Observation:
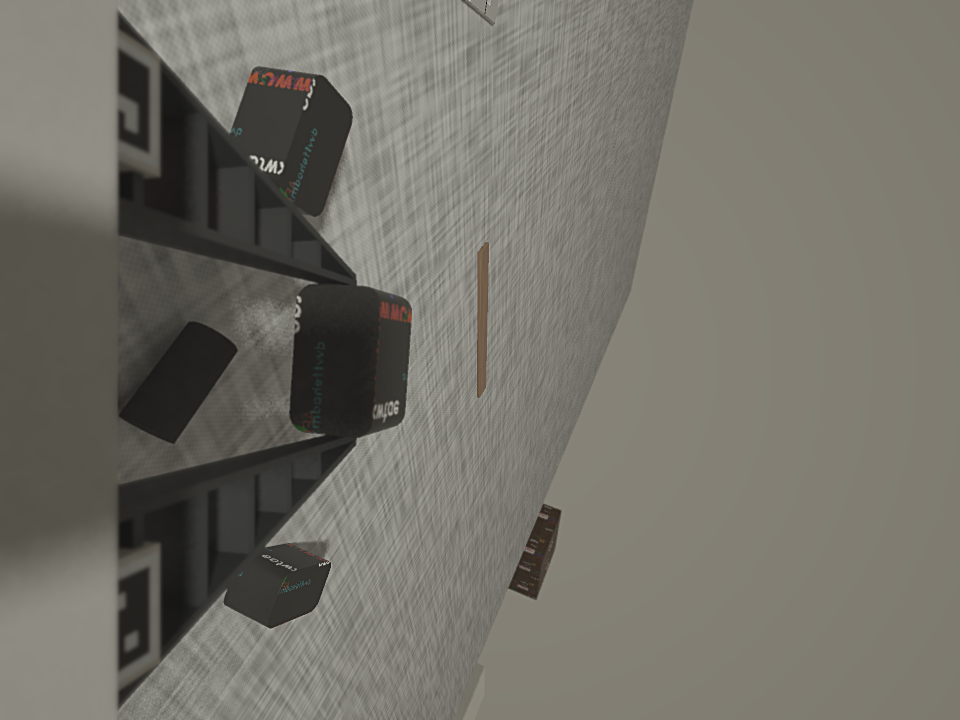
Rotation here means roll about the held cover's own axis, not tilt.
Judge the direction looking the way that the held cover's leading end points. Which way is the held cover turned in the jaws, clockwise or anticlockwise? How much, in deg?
4° clockwise
